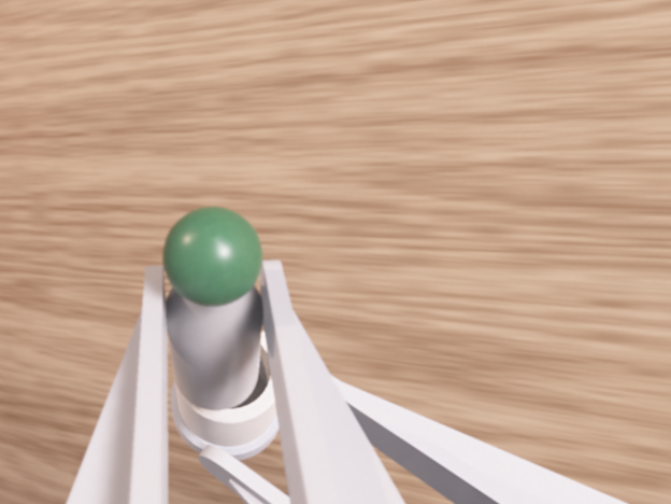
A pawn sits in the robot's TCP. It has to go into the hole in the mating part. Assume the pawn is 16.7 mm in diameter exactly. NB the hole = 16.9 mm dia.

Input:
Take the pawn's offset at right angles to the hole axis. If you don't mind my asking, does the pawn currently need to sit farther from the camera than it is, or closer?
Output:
farther

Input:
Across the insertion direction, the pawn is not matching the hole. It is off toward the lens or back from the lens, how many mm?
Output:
Toward the lens, 1.7 mm.

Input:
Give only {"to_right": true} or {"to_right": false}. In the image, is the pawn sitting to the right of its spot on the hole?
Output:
{"to_right": false}

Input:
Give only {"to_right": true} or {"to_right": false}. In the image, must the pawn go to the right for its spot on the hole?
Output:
{"to_right": true}

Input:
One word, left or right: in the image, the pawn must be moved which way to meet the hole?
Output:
right
